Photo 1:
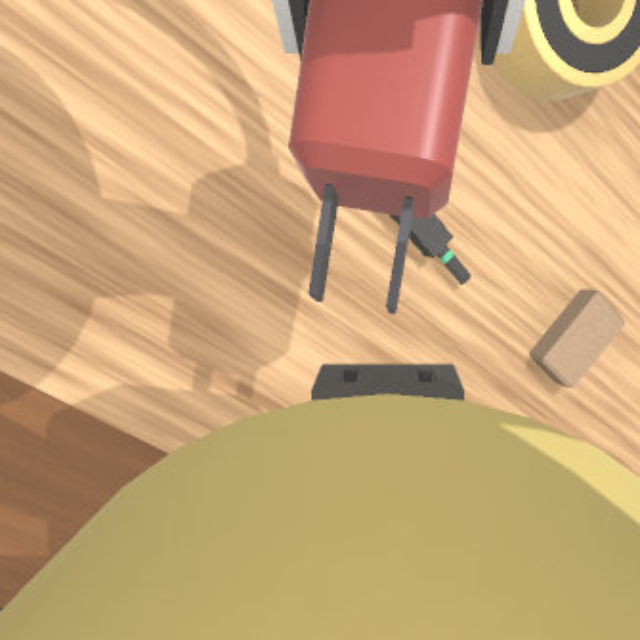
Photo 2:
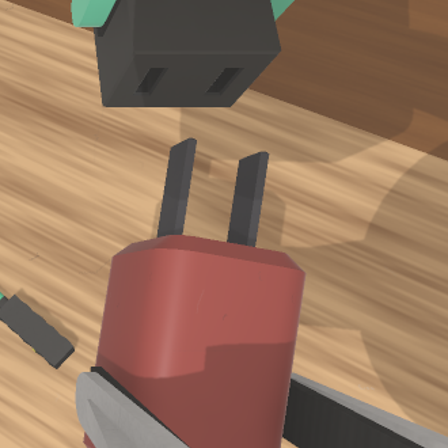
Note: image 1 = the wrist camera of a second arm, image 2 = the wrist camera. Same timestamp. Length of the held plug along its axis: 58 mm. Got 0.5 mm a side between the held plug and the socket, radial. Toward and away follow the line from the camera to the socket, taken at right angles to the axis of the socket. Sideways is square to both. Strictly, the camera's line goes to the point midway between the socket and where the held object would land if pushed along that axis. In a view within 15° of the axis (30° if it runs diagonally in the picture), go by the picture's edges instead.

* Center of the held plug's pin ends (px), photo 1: x=353, y=305
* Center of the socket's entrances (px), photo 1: x=387, y=375
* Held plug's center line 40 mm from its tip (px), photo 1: x=393, y=51
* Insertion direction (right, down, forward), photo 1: [0.00, 0.92, 0.38]
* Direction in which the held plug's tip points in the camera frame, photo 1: [-0.17, 0.98, 0.12]
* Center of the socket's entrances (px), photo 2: x=186, y=82
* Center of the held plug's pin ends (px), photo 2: x=219, y=148
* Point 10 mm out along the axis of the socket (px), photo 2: x=194, y=133
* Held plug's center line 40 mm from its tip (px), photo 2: x=184, y=376
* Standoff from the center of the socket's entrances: 10.9 mm
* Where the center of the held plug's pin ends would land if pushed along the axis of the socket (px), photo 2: x=209, y=94
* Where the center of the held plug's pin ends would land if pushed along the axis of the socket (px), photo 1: x=354, y=369
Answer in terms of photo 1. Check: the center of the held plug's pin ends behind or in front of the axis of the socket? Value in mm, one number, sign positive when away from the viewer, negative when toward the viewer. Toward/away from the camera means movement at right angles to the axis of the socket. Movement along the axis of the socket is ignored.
3.8
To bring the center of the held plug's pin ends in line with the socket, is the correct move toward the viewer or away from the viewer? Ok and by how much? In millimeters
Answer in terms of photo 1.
Toward, 3.8 mm
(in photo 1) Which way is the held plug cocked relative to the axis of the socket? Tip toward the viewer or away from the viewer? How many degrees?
Toward, 15.4°
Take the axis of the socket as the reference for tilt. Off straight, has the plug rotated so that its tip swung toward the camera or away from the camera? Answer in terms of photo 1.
Toward the camera
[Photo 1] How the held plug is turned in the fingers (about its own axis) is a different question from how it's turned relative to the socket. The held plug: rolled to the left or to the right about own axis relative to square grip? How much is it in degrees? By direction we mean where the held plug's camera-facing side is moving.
Left, 2.7°
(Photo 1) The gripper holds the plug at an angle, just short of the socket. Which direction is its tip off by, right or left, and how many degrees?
Left, 10.1 degrees
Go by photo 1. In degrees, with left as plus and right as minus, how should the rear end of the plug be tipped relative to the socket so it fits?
+10.1°
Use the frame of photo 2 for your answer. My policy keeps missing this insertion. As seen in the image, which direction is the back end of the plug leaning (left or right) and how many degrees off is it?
Left, 16.0 degrees
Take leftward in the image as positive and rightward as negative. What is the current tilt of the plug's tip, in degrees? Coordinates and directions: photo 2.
-16.0°
